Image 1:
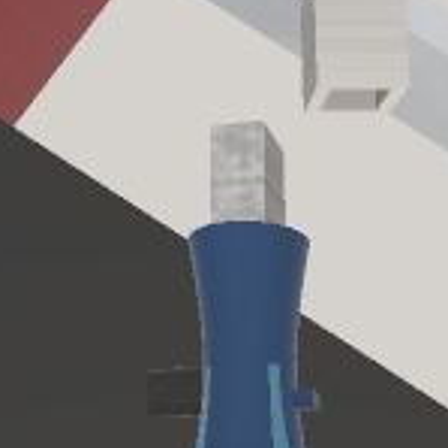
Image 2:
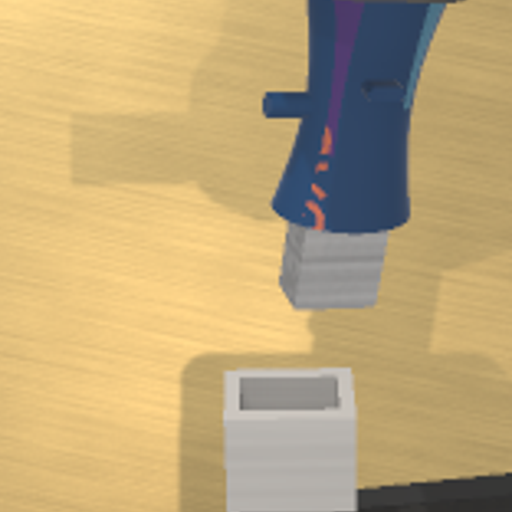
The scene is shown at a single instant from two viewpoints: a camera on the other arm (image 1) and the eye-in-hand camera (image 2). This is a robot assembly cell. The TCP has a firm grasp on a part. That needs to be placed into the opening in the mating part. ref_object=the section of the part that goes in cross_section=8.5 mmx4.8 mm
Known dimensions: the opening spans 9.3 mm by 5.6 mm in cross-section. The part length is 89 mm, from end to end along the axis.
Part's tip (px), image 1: x=248, y=137
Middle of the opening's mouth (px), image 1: x=354, y=100
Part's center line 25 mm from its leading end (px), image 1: x=250, y=415
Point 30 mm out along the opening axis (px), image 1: x=365, y=424
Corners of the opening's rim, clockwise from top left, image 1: x=331, y=89, x=391, y=89, x=376, y=110, x=319, y=110
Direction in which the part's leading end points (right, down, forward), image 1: [0.00, -0.94, 0.34]
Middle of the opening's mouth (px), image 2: x=289, y=393
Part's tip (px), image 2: x=326, y=297
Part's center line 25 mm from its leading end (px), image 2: x=365, y=60
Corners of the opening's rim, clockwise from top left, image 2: x=239, y=378, x=336, y=376, x=340, y=409, x=239, y=411
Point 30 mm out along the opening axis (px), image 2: x=284, y=98
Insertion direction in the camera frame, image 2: [0.03, 0.89, 0.46]
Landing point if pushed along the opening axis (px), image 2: x=326, y=334
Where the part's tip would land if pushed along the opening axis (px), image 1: x=247, y=91

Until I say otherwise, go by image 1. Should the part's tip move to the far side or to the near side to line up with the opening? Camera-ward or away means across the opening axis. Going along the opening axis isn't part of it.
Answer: Far side

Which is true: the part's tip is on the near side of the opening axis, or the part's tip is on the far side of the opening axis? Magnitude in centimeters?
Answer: Near side, 0.51 cm

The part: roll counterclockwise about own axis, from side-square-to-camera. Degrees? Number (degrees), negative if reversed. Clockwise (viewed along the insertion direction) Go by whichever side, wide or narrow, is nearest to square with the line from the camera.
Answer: 13

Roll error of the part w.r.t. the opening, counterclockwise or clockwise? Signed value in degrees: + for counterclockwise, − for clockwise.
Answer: 17

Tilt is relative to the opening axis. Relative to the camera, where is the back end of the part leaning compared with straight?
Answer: Toward the camera

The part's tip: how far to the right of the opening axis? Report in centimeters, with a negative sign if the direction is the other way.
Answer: -1.00
